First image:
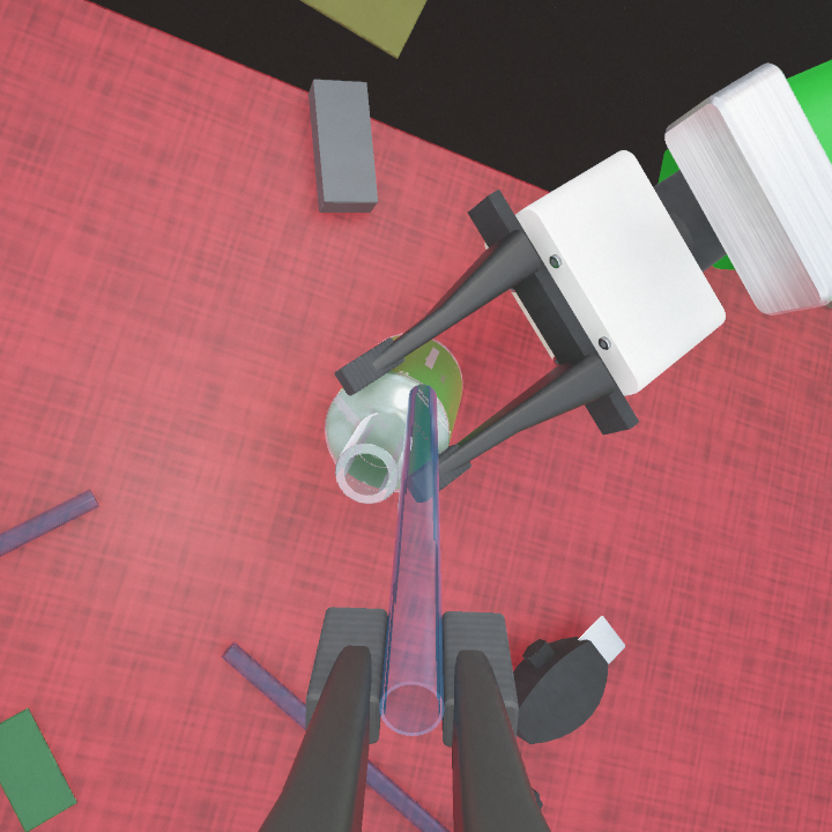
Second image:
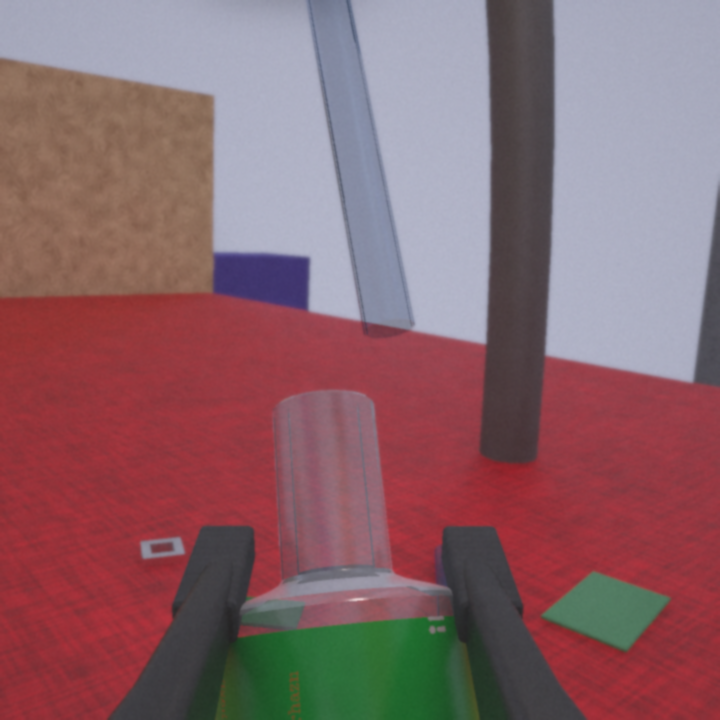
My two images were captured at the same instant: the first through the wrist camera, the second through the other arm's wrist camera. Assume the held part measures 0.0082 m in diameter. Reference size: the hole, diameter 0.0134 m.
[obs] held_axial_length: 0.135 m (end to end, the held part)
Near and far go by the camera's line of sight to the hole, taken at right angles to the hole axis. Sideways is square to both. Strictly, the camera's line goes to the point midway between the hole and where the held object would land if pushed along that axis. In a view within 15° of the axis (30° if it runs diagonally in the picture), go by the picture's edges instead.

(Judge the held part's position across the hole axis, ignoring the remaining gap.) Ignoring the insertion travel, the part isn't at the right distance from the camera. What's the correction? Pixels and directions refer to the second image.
Move it farther from the camera.
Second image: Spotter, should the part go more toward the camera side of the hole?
No
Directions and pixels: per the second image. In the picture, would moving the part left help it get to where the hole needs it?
Yes
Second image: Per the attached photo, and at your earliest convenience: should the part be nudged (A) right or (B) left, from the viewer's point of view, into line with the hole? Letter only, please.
B
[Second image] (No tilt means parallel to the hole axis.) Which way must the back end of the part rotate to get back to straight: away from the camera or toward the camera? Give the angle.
Away from the camera, 5°
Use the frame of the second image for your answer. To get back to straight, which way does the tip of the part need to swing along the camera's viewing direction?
Toward the camera
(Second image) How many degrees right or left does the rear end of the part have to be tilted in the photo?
3° right.
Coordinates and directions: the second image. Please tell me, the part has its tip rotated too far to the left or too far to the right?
Too far to the right.
